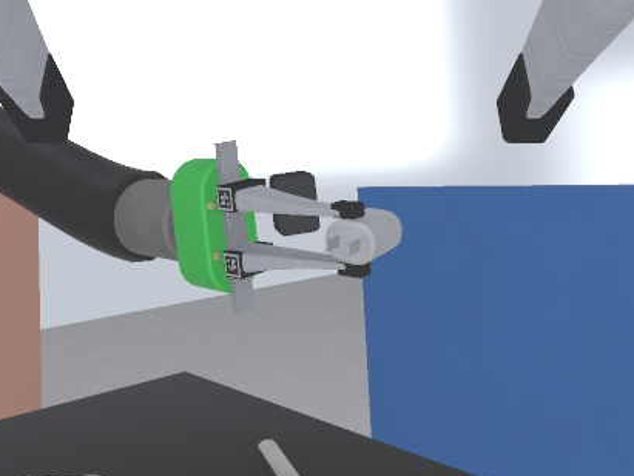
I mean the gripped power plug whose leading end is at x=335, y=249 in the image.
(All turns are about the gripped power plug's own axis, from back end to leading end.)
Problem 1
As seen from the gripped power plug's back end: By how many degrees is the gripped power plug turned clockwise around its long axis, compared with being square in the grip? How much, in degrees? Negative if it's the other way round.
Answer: -9
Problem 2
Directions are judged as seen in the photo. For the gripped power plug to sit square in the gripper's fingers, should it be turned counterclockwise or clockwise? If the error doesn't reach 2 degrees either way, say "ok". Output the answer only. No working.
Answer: counterclockwise
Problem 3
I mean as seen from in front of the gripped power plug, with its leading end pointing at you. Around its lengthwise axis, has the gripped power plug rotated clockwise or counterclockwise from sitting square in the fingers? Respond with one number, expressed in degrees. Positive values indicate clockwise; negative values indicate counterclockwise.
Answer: +9
